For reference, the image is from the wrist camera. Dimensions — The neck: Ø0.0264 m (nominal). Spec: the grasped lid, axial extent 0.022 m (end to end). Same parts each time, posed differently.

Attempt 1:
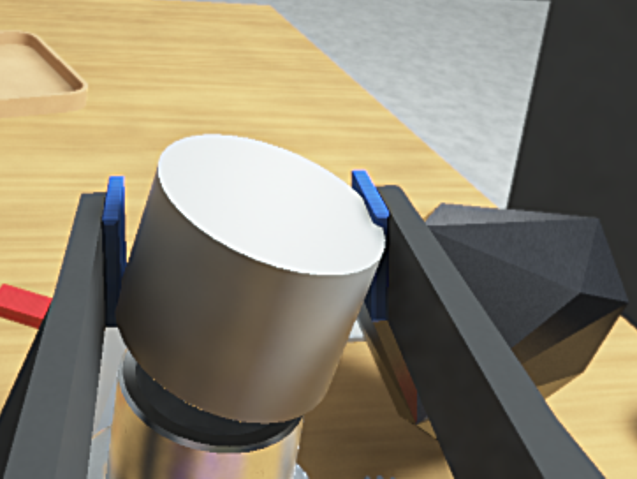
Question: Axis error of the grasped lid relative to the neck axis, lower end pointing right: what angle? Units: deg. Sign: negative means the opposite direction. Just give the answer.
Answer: -9.8
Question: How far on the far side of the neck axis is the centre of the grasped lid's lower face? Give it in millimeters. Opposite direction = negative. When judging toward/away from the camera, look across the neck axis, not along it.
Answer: 2.1
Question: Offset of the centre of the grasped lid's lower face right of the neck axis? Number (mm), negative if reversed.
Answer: 0.5

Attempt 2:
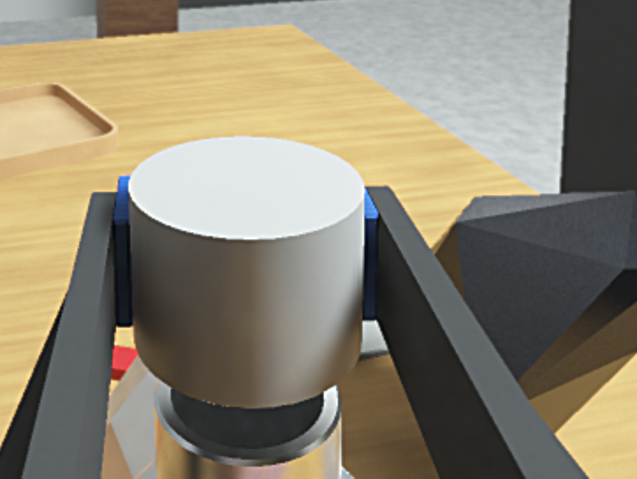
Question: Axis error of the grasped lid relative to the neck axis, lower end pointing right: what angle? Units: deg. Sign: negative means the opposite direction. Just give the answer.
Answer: 0.0
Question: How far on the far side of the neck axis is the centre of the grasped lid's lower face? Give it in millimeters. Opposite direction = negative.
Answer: 0.0
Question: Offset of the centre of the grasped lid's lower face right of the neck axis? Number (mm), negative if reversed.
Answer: 0.0

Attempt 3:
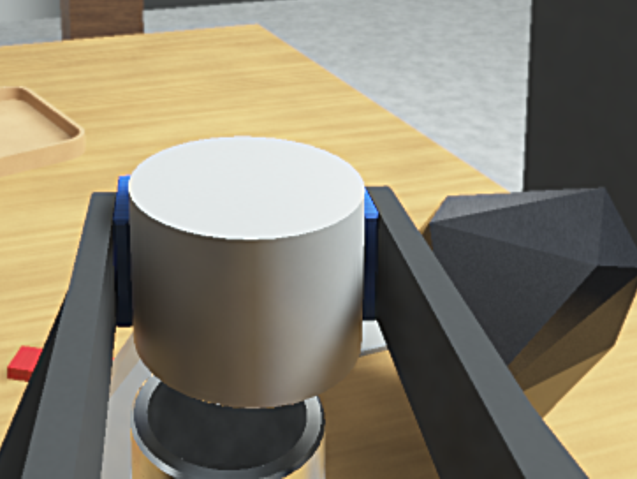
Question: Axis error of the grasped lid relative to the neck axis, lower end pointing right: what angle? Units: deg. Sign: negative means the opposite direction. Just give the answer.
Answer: 0.0
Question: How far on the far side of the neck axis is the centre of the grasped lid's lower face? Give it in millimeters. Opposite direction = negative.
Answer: 4.9
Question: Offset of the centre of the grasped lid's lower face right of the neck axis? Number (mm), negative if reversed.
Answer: 2.8

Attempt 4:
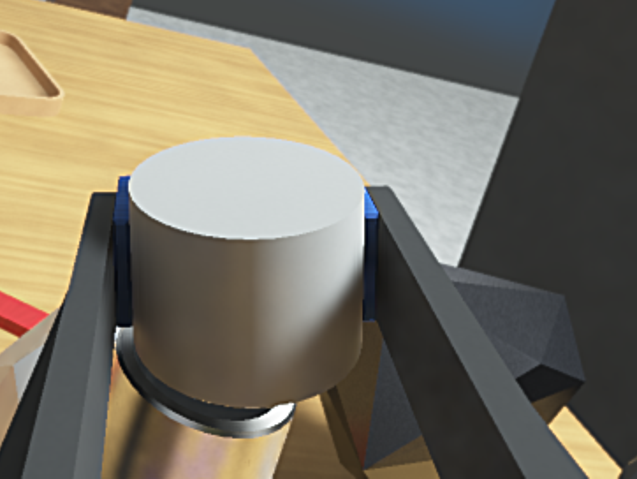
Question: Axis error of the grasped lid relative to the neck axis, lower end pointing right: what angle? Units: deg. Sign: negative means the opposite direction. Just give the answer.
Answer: 16.9
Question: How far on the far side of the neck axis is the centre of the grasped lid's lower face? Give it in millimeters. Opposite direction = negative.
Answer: 1.4
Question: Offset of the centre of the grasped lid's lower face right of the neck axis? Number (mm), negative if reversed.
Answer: 3.7

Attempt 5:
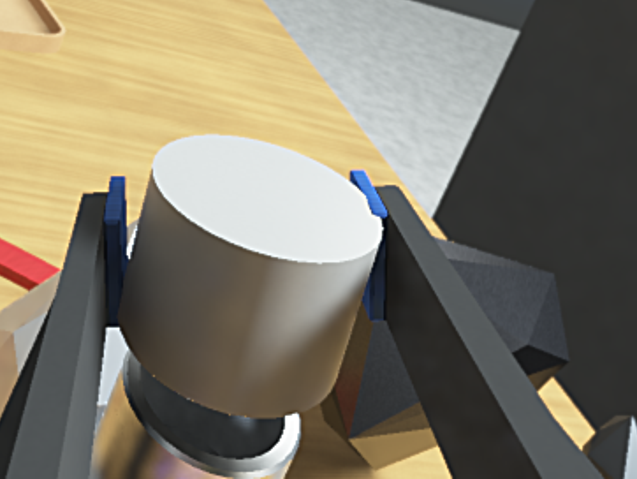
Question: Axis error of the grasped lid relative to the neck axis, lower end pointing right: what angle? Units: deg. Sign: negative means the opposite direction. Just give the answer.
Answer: 6.1
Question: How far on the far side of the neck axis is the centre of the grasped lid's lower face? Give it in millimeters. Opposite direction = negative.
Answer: 2.1
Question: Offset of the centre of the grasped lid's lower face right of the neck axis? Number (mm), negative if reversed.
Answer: -1.4

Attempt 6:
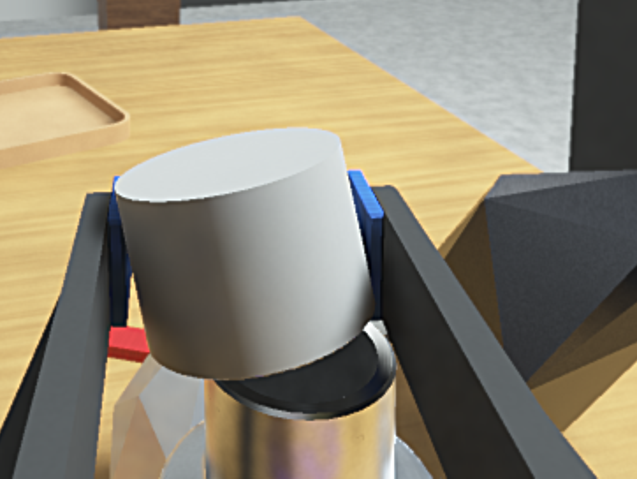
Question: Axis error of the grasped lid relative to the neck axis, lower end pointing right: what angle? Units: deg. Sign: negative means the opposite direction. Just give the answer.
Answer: 12.1
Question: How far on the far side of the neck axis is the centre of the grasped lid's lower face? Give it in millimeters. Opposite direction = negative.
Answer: -0.8
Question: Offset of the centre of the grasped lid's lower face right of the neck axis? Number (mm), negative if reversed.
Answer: -5.2

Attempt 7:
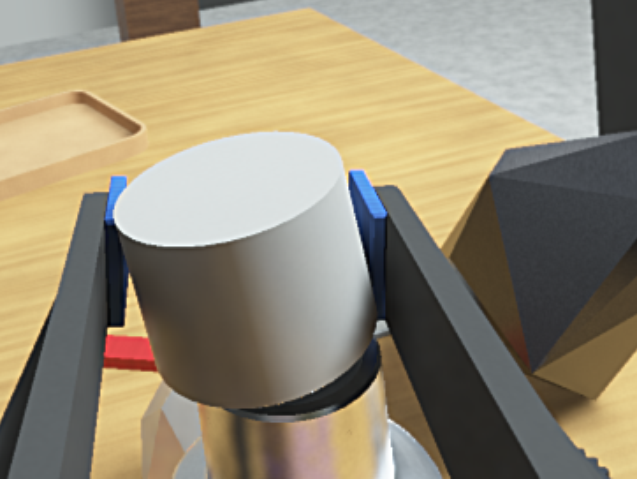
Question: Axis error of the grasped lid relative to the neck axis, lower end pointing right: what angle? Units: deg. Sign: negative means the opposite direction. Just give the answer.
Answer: 6.8
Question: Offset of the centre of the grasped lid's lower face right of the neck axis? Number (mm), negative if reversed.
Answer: -2.4

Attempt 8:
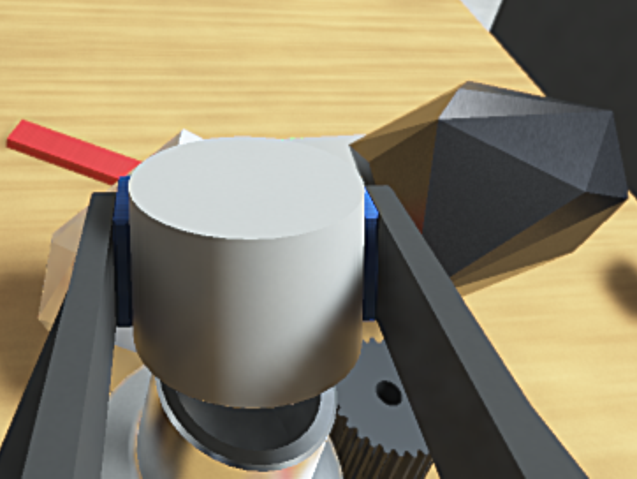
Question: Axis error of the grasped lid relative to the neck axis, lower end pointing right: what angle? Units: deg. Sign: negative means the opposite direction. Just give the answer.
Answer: 15.7
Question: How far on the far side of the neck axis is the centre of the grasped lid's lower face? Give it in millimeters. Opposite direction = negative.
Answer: 1.0
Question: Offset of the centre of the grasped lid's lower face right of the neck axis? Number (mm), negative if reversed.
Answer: -1.8
